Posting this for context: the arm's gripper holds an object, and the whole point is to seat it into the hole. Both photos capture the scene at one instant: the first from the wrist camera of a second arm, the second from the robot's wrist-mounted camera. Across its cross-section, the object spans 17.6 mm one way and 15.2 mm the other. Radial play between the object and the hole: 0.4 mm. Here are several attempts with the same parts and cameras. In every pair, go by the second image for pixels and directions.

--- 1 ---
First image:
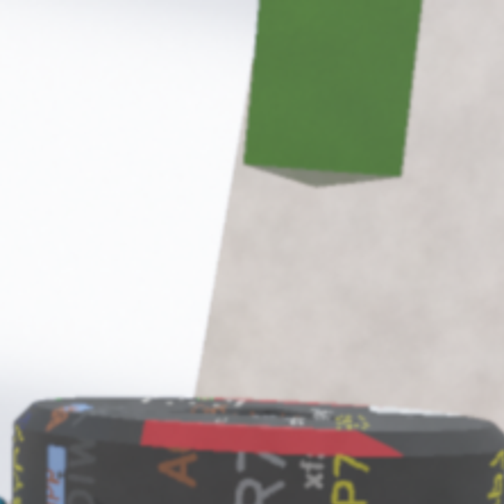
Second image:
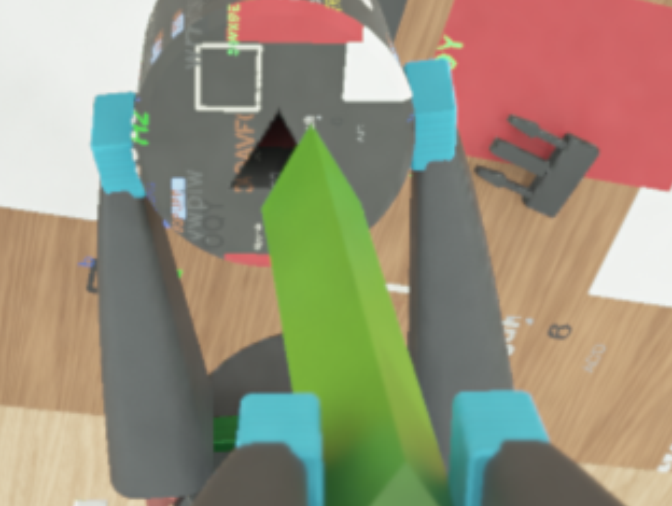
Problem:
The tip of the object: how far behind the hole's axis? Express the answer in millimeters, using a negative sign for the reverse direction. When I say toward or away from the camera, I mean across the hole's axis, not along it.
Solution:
-9.1
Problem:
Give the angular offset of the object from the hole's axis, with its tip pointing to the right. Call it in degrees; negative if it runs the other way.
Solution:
-3
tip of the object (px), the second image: (310, 178)
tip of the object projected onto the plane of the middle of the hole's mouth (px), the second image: (301, 116)
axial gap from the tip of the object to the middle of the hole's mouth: 26.5 mm

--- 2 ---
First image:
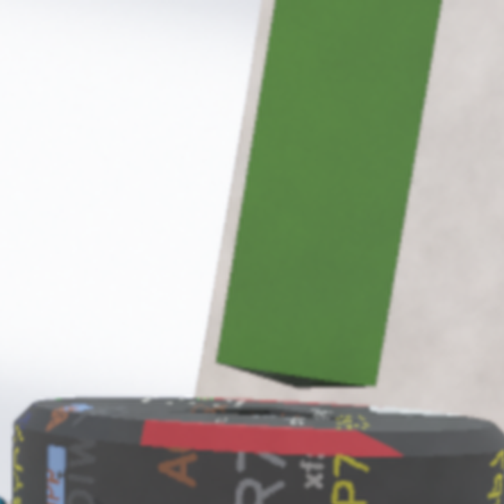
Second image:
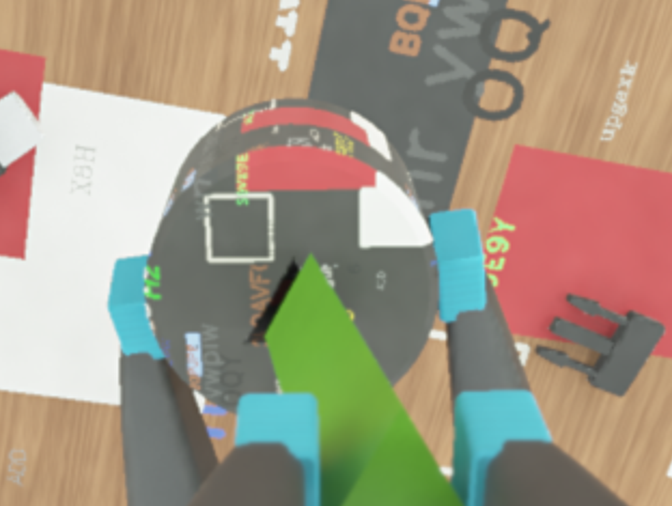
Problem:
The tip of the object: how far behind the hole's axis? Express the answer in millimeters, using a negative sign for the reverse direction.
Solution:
-3.1
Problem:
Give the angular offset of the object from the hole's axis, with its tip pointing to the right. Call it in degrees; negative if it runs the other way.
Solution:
-6
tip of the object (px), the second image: (311, 307)
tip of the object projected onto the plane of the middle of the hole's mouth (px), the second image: (311, 300)
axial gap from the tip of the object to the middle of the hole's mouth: 3.6 mm
